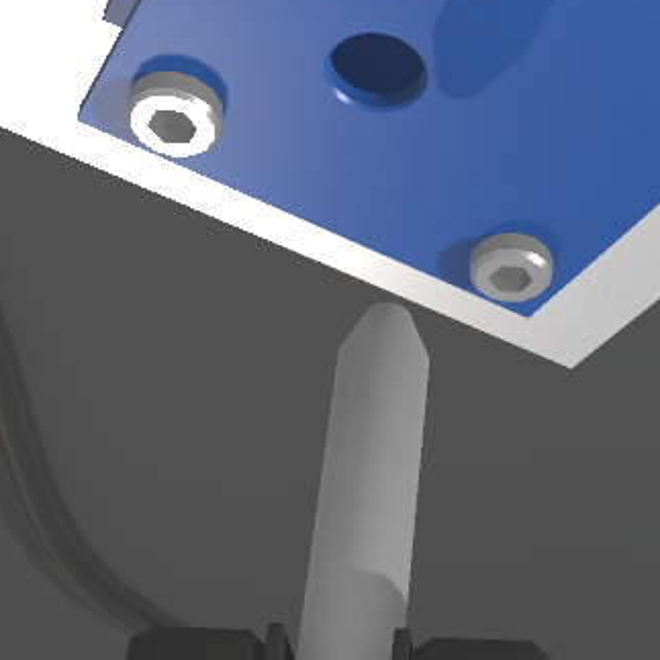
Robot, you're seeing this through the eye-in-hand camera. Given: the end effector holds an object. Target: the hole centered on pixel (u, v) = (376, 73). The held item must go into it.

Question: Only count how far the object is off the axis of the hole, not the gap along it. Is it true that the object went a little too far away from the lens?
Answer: Yes
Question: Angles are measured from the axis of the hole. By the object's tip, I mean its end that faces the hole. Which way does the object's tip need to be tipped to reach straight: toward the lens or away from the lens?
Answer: Toward the lens, by 2°.
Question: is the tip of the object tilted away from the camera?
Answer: yes
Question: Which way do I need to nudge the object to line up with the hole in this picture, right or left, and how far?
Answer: Left, 2.5 mm
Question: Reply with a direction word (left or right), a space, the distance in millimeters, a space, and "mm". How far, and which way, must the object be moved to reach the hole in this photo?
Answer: left 2.5 mm
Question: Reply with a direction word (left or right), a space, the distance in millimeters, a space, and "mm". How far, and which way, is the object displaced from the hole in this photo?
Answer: right 2.5 mm
